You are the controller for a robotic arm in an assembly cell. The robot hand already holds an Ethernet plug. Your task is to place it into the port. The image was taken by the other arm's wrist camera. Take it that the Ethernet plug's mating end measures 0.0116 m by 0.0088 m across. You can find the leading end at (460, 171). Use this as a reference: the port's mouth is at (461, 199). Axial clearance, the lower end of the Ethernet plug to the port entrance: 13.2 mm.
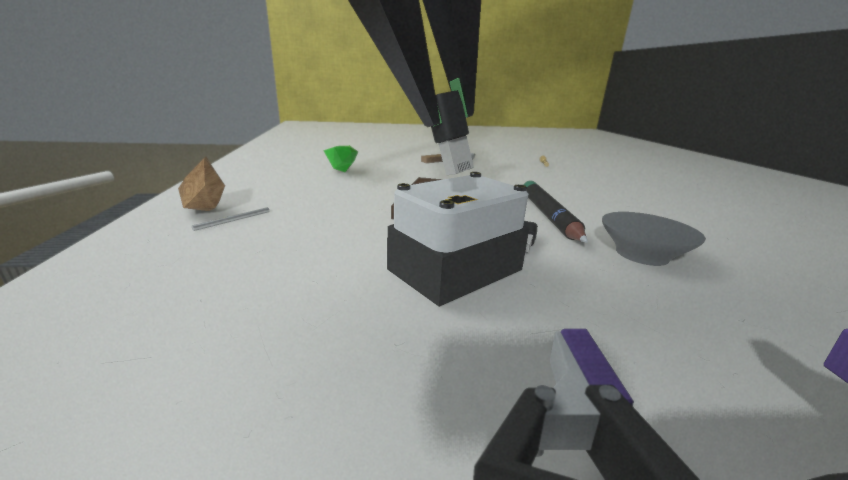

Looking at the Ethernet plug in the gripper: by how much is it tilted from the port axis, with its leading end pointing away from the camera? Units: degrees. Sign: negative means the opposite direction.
-8
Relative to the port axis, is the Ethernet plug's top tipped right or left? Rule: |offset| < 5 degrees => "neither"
Left
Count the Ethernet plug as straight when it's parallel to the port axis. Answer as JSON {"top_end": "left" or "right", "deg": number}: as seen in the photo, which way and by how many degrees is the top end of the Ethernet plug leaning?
{"top_end": "left", "deg": 19}
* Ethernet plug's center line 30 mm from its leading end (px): (444, 104)
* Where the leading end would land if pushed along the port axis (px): (457, 199)
